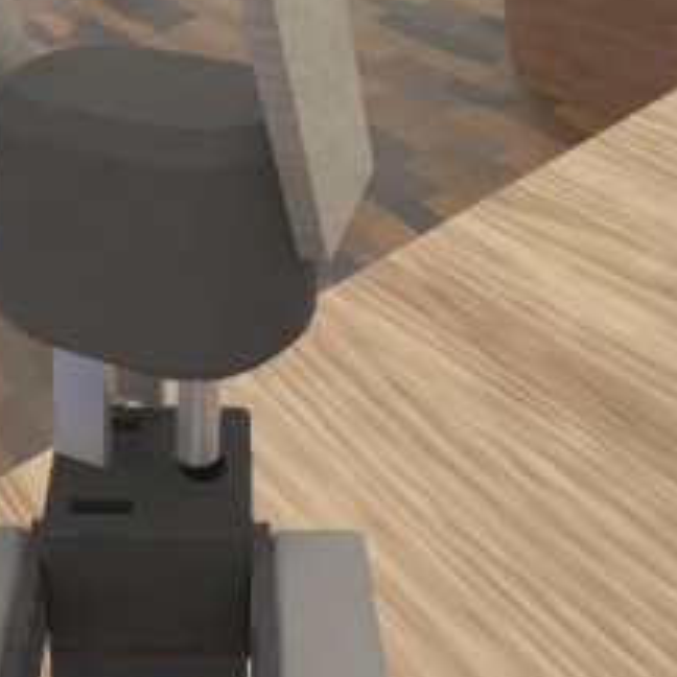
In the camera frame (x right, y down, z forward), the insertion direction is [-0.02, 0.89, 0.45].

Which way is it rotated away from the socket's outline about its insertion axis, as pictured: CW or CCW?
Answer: CW
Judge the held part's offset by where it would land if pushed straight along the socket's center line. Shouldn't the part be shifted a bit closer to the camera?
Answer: Yes
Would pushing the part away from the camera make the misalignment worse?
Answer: Yes
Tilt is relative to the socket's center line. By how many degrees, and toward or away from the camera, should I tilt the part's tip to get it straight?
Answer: 8 degrees, away from the camera.
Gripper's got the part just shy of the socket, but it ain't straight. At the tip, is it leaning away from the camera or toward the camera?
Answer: Toward
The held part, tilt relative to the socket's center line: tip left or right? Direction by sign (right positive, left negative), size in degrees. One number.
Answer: -1
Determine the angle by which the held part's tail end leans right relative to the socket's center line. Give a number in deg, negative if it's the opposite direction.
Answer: 1
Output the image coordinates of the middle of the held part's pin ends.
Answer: (151,441)
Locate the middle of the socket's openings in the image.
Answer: (151,464)
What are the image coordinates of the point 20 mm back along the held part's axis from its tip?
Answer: (152,284)
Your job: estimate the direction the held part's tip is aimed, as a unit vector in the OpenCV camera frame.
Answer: [-0.02, 0.95, 0.33]
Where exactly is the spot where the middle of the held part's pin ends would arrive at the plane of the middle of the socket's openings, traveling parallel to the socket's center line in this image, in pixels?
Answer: (151,450)
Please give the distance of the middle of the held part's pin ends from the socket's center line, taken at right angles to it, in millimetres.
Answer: 2.1
